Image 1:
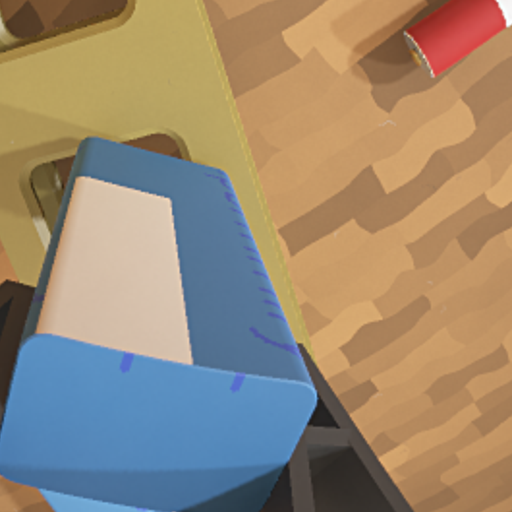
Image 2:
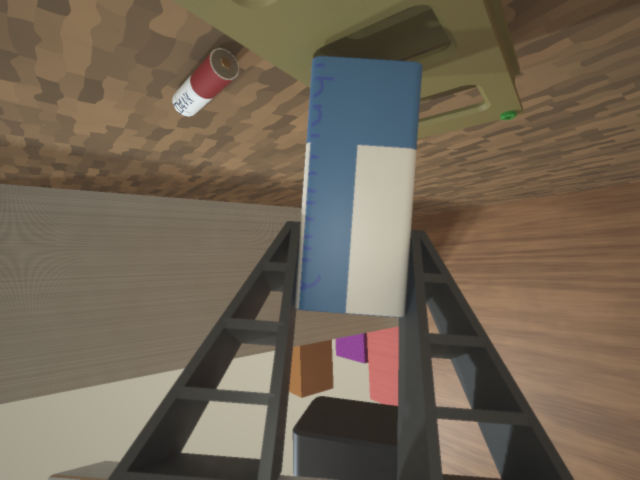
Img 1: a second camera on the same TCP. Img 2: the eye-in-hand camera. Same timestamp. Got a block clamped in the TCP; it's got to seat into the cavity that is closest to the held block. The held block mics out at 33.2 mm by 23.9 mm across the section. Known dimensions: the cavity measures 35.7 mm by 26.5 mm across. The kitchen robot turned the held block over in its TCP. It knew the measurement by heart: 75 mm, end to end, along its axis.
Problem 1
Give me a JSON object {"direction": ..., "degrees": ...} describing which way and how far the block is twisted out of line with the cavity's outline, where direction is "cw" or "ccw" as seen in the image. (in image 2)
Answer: {"direction": "cw", "degrees": 34}
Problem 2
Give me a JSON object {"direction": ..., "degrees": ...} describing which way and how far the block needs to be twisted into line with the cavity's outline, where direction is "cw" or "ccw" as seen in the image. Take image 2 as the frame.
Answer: {"direction": "ccw", "degrees": 34}
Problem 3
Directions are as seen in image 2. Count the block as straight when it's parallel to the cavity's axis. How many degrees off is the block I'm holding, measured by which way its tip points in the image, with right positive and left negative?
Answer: 7°
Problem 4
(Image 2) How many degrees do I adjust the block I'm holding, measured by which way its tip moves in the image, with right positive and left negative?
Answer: -7°
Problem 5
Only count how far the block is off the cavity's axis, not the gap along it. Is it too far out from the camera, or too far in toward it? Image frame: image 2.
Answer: Too far out from the camera, 3.6 mm.
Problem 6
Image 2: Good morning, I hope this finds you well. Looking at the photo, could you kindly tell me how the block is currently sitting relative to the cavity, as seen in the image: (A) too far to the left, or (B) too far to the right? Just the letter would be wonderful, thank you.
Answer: A
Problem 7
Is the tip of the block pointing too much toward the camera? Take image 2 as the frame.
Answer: Yes
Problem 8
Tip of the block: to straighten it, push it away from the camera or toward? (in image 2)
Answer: Away
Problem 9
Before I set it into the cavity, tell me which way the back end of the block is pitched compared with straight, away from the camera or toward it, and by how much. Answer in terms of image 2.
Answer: Away from the camera by 3°
